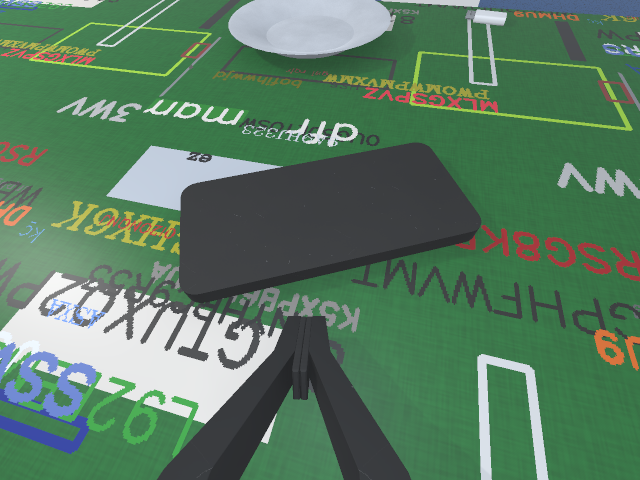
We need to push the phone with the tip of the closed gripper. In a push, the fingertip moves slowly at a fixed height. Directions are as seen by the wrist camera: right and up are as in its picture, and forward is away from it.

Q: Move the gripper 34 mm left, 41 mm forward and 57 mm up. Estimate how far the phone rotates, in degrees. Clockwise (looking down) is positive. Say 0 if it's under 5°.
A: 31

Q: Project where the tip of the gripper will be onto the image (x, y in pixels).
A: [252, 211]

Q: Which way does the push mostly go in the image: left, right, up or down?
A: up
